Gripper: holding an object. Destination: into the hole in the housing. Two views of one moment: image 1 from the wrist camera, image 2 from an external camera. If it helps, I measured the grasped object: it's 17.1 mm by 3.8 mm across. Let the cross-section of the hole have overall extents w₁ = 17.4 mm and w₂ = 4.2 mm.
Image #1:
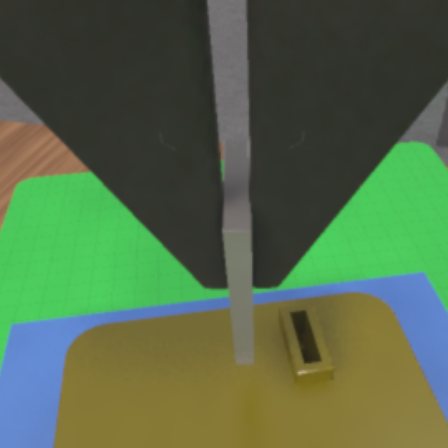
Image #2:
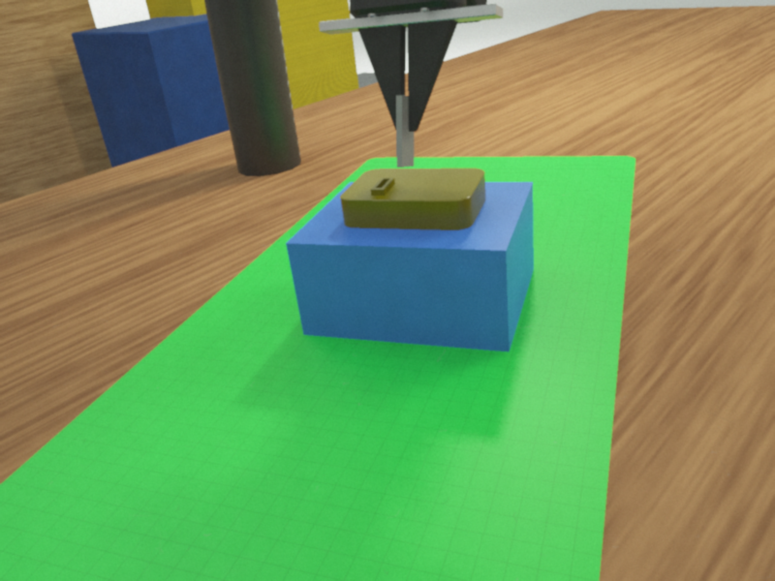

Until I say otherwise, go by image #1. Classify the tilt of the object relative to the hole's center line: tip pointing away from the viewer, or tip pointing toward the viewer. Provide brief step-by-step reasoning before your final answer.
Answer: If it were straight, the object would be seen about 45° from end-on
It's seen about 29° from end-on
Its tail end leans 45 - 29 = 16° toward the viewer, so its tip points away from the viewer
Final answer: away

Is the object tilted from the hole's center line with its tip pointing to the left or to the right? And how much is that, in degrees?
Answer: left, 2°

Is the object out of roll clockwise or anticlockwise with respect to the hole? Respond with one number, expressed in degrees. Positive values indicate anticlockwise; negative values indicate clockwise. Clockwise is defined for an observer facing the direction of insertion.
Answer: -8

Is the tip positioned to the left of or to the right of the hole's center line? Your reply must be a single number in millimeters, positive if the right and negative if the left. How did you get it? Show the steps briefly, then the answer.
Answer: Tip at (244, 328), hole at (305, 335)
Gap along the axis ≈ 9.2 mm
Pushed straight in, it lands at (246, 356)
Its miss has a component of 58.5 px to the left
Scale that way ≈ 4.26 px/mm
Offset = 58.5 / 4.26 = 13.7 mm
Final answer: -13.7

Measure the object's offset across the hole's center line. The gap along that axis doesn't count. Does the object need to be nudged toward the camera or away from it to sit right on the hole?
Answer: Away from it

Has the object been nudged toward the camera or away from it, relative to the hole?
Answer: Toward it
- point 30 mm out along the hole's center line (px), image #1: (310, 227)
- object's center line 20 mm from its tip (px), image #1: (241, 275)
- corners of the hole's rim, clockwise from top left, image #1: (289, 312), (305, 310), (322, 361), (304, 363)
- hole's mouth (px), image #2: (382, 183)
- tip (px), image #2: (405, 166)
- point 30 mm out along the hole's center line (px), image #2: (377, 136)
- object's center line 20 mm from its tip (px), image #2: (405, 133)
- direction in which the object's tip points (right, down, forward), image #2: [0.01, 0.98, 0.21]
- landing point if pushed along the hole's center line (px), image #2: (406, 180)

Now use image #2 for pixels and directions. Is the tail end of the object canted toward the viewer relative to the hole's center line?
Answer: no

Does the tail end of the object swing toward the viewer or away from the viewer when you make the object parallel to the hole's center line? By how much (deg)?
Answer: toward, 15°

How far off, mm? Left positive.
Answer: -15.2 mm

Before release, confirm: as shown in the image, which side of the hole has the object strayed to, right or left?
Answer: Right
